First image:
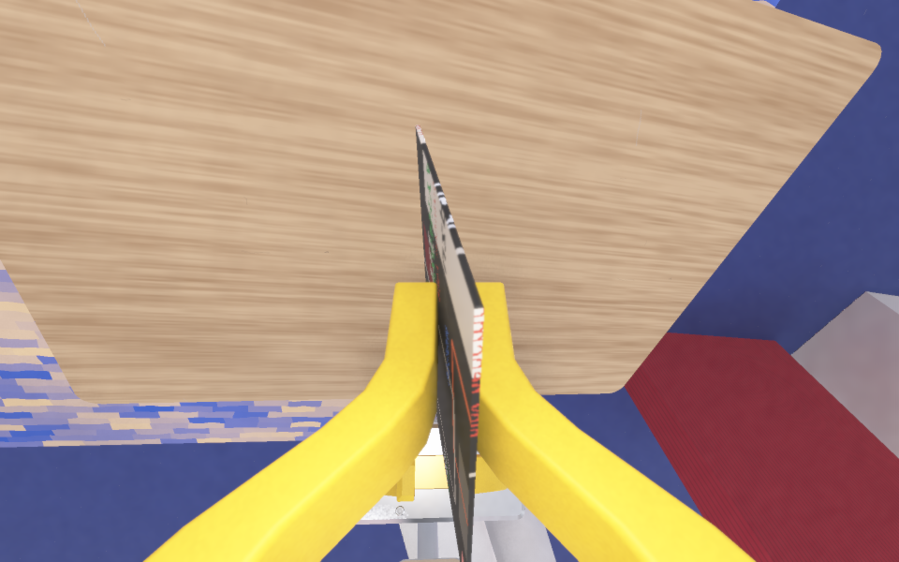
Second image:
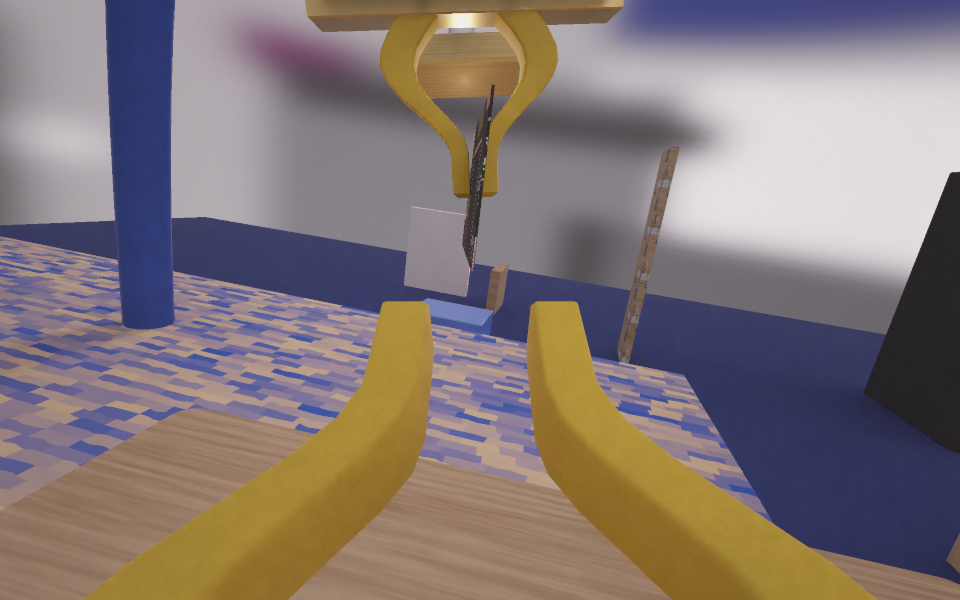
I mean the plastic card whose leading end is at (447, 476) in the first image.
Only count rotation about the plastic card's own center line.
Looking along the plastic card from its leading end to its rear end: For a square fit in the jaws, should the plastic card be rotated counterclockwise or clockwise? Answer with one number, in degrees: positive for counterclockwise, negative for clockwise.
10

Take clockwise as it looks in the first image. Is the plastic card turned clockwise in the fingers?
No

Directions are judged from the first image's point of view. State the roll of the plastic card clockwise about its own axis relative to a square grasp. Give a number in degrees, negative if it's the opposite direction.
-10

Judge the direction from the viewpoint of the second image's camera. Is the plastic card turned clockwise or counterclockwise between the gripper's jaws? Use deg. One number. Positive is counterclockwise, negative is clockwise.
-10

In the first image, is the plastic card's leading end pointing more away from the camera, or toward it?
Away
